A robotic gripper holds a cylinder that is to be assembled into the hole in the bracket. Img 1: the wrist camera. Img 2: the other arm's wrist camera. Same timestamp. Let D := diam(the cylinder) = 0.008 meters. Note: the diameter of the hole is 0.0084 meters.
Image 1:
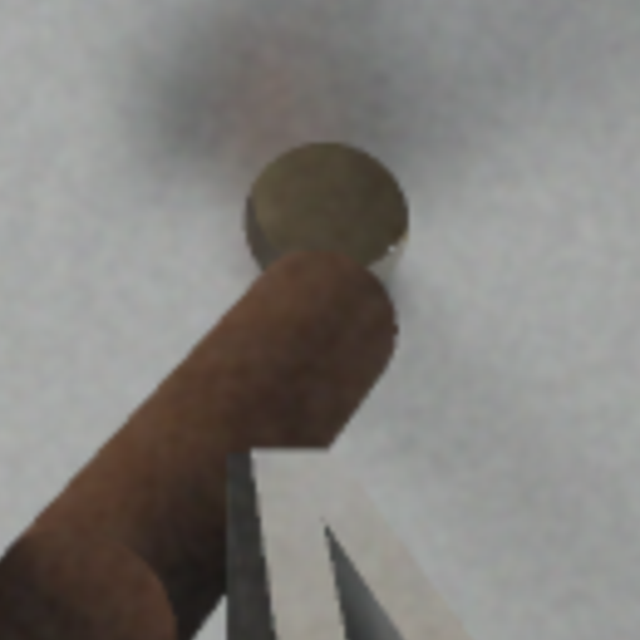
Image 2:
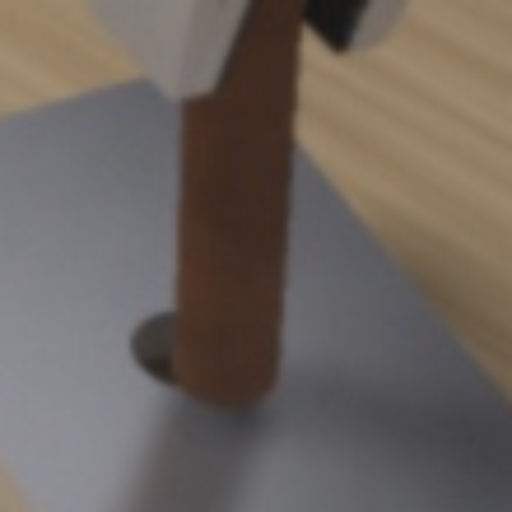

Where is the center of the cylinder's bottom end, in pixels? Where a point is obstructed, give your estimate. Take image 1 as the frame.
[320, 326]
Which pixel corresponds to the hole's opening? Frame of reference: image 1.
[326, 222]
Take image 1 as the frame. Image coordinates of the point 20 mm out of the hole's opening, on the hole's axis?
[295, 338]
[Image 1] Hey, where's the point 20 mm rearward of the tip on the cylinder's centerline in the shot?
[226, 441]
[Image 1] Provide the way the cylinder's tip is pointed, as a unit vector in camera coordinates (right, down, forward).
[0.27, -0.23, 0.94]
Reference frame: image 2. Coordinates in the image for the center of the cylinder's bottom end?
[226, 367]
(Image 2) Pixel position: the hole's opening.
[185, 349]
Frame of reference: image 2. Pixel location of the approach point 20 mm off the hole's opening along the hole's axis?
[227, 163]
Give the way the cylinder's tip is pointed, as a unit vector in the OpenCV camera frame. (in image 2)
[0.15, 0.65, 0.75]
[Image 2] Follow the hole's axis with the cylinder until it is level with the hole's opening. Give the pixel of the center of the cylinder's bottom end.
[220, 390]
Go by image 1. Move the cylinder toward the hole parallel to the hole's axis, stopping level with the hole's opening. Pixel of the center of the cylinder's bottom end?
[323, 311]
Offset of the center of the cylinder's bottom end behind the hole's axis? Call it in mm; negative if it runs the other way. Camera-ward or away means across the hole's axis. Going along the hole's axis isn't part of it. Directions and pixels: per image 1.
+4.6
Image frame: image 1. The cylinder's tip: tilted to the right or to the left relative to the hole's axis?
Right
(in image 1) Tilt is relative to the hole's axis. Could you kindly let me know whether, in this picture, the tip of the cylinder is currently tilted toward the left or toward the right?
The tip is tilted toward the right.
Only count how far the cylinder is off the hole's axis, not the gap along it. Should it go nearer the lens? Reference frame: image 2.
No
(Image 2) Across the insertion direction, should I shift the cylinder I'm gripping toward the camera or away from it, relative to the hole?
I should shift it away from the camera.
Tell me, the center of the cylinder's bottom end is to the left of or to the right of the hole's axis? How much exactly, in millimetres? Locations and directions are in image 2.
3.3 mm right
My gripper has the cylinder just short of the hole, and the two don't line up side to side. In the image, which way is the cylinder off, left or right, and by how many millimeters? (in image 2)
Right, 3.3 mm
